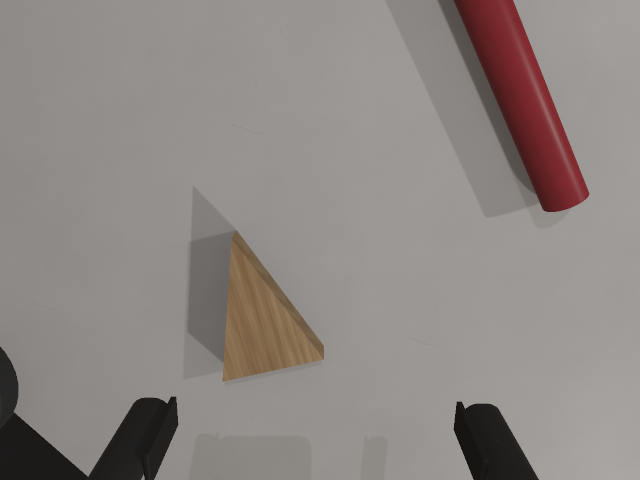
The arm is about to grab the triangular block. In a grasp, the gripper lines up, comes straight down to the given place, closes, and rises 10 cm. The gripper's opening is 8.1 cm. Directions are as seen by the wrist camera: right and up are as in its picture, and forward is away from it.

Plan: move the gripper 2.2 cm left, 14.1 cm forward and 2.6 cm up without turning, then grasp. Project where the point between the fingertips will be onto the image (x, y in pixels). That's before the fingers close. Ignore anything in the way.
(280, 282)

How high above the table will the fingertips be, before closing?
0.6 cm

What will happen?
It's held firmly, and lifts cleanly.
